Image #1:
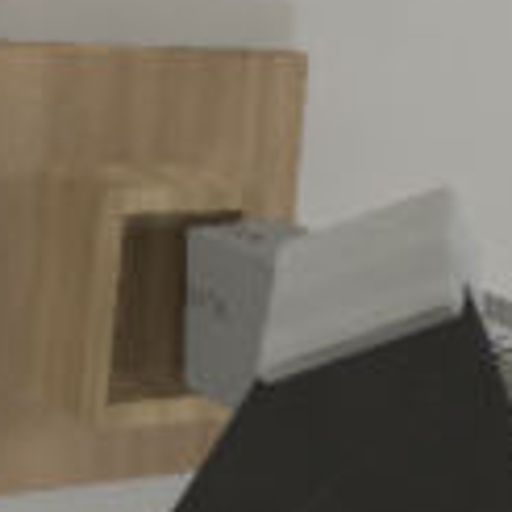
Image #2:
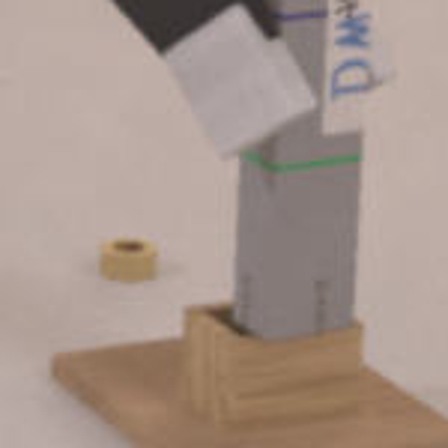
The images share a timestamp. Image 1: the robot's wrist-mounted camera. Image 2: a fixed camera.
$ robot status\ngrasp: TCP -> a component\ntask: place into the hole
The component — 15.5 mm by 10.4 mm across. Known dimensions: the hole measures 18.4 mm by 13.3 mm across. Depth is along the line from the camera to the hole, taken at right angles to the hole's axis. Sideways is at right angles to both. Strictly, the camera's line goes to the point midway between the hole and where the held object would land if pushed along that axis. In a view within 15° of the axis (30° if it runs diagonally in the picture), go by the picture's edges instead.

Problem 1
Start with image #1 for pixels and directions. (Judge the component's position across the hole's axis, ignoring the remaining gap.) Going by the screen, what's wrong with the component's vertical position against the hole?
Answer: It's high
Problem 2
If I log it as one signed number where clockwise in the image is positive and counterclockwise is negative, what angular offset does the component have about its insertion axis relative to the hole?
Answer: -5°
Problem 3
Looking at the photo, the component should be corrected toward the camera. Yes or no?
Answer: Yes
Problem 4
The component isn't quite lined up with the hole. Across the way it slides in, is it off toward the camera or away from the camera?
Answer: away
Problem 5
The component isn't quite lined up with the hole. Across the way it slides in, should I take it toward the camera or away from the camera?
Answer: toward
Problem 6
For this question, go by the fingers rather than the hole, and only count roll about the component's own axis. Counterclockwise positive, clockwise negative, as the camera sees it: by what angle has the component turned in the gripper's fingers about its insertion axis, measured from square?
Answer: -27°
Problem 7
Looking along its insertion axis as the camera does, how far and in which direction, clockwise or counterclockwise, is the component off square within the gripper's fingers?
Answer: It's 27° clockwise off square in the fingers.
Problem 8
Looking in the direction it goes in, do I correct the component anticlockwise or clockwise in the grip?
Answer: anticlockwise
